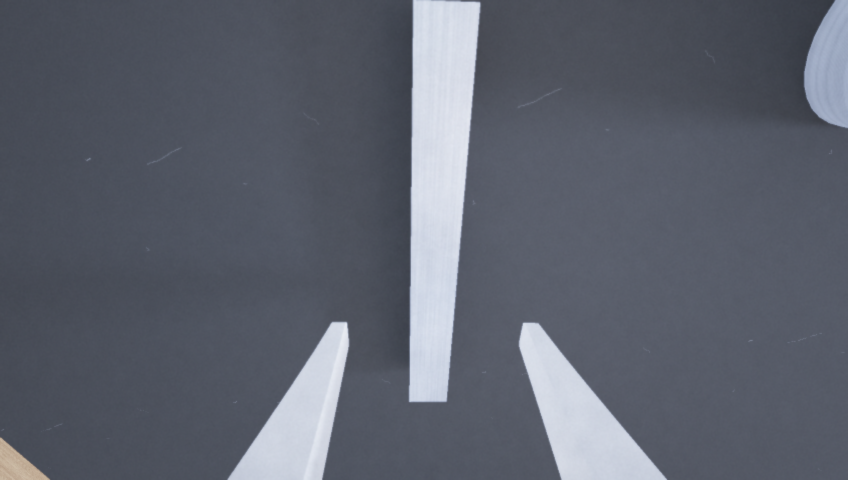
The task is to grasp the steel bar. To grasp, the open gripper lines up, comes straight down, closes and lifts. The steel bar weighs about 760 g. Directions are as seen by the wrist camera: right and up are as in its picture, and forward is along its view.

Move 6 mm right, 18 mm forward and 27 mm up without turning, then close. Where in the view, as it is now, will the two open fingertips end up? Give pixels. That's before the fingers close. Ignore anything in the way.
(368, 263) and (523, 264)

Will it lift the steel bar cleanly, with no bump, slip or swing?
Yes

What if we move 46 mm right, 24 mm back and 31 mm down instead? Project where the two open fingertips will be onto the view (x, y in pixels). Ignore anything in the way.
(468, 441) and (672, 440)

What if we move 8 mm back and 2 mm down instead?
(343, 341) and (526, 341)

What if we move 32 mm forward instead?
(361, 315) and (503, 316)

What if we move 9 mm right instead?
(368, 332) and (542, 332)

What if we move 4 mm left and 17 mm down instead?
(338, 374) and (512, 374)

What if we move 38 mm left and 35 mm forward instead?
(286, 314) and (427, 314)
